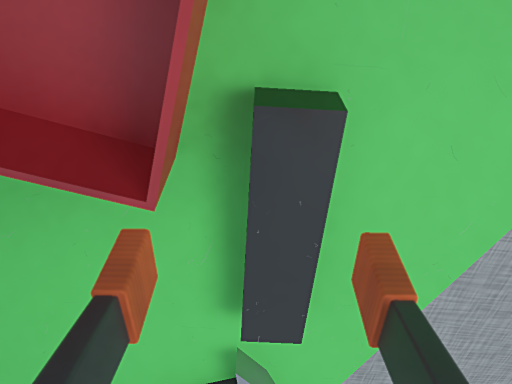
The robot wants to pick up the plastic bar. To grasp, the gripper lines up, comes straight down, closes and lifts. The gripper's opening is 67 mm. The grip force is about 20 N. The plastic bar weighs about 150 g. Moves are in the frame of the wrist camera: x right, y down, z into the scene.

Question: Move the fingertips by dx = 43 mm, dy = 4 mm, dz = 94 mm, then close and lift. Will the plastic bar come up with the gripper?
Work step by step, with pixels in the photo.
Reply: Open fingertips: (270, 234) and (386, 236)
Their height above the table: 11 mm
Way in: a finger hits the plastic bar at (271, 236).
Answer: No

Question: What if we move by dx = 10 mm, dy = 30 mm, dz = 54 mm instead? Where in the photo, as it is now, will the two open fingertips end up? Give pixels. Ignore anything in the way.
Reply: (205, 298) and (346, 300)

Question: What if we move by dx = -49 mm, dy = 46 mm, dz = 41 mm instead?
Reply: (68, 342) and (220, 344)

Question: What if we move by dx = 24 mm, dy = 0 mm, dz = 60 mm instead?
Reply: (236, 234) and (373, 236)
